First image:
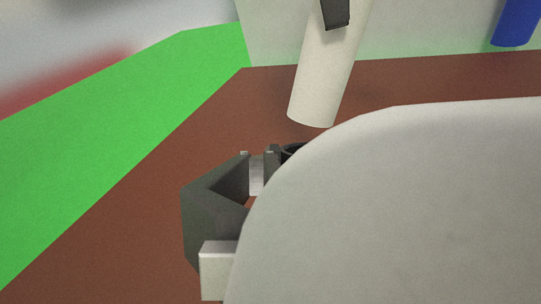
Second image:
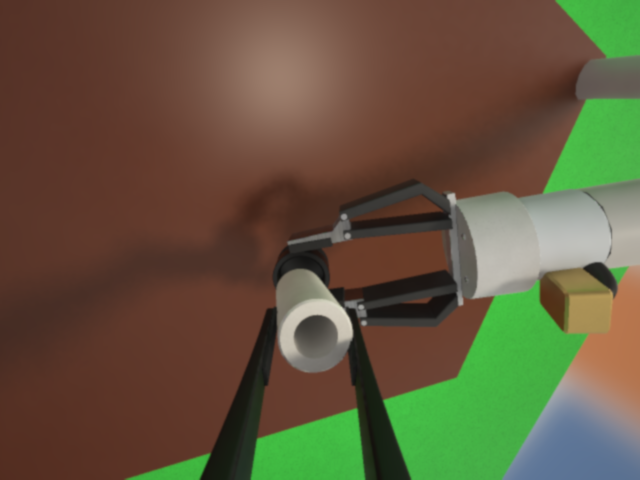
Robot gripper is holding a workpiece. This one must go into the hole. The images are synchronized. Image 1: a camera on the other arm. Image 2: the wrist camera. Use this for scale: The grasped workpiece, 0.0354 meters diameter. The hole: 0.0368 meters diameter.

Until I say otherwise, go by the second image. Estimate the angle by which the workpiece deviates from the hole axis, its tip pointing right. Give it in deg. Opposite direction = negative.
-7
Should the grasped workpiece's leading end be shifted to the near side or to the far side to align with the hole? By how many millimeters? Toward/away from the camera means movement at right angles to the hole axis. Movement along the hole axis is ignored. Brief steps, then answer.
The second image: tip at [299, 292], hole at [301, 278]
The first image: tip at [309, 118], hole at [309, 148]
Let g be the gap along the axis, d the offset away from the second image's camera, and s the offset to the right in the second image
s ≈ 0.2 mm
In the second image it looks 10.3 mm out along the axis: 0.43 g + 0.9 d = 10.3
In the first image it looks 22.6 mm out along the axis: 0.97 g + 0.04 d - 0.25 s = 22.6
Solving: g = 23.3 mm, d = 0.3 mm
Answer: near side, 0.3 mm
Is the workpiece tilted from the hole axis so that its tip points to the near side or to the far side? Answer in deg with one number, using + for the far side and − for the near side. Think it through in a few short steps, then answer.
Tip at [299, 292]
50 mm back along its center line: [307, 313]
If it were straight, that would be at [294, 332]
The difference has a component of 18.6 px to the near side
At about 1.49 px/mm, that's 18.6 / 1.49 = 12.5 mm
Its back end leans asin(12.5 / 50) = 14° that way, so its tip points to the far side
Answer: 14
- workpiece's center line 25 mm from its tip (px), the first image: [319, 85]
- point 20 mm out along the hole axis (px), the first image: [310, 123]
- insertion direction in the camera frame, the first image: [0.01, 0.96, 0.27]
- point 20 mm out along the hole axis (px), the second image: [299, 289]
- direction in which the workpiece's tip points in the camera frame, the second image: [-0.15, -0.07, 0.99]
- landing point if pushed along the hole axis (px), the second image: [301, 278]
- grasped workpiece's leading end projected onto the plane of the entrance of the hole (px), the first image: [308, 148]
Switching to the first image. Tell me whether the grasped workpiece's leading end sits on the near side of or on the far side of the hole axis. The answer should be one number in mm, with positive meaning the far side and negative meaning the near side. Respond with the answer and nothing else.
-0.2
